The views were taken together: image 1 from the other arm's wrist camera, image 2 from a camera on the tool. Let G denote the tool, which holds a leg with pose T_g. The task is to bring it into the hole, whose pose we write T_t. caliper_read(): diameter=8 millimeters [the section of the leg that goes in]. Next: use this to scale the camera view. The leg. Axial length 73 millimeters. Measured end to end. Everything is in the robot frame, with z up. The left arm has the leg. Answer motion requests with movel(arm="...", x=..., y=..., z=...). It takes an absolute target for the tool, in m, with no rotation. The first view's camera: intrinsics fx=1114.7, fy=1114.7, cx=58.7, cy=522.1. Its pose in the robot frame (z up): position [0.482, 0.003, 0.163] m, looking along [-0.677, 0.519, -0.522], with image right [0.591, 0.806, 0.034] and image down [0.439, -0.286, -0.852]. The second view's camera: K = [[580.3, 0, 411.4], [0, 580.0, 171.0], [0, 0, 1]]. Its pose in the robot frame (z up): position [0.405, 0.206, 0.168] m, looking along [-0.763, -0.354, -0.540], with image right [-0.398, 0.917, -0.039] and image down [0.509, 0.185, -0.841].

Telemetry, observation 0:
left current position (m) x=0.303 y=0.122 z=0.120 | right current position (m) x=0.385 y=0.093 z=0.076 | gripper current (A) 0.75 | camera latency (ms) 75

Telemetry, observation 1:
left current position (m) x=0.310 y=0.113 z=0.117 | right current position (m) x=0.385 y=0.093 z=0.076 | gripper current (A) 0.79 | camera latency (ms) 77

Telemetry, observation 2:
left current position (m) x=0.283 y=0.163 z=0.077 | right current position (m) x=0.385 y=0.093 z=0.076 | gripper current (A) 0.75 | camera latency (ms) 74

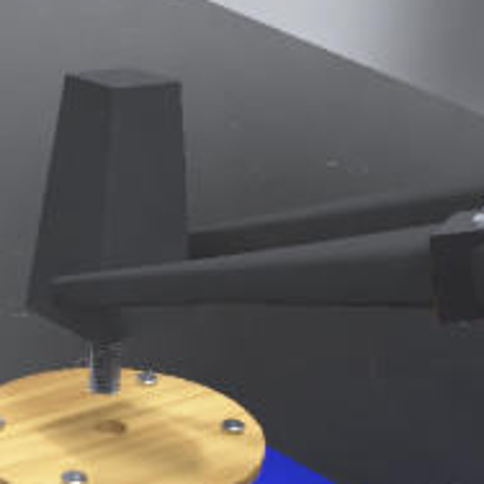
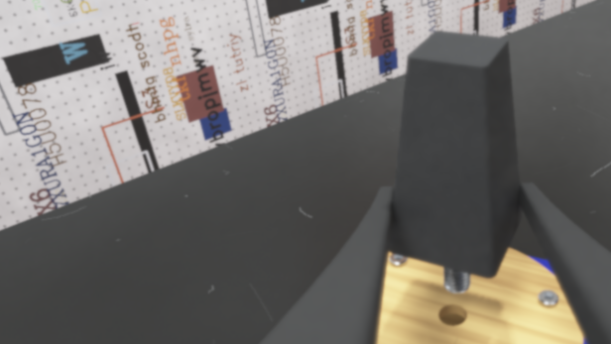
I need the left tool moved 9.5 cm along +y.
movel(arm="left", x=0.283, y=0.258, z=0.077)
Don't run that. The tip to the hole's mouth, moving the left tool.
movel(arm="left", x=0.287, y=0.163, z=0.068)
